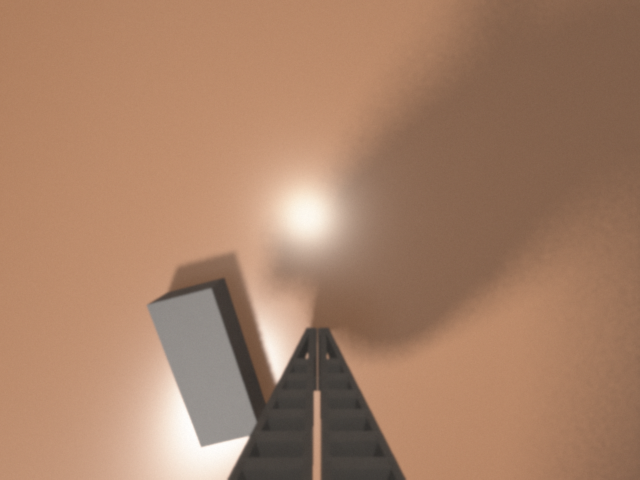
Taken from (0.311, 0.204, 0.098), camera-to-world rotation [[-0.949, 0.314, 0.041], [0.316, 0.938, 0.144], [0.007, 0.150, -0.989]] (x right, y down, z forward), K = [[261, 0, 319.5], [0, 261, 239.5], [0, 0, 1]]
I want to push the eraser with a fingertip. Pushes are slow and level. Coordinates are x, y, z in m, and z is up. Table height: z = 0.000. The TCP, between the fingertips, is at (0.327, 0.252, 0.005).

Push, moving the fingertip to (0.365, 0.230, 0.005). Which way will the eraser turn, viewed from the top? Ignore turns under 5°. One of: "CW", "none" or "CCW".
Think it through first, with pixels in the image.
The push goes from (317, 334) to (203, 311).
In the image, it goes mostly left.
The center of mass is at (212, 361).
The push's line passes above the center of mass.
Pushing left, above the center of mass, turns it counterclockwise.
Answer: CCW

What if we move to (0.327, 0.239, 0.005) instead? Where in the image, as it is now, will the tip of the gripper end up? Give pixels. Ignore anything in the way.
(306, 303)

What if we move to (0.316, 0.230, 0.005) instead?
(327, 271)
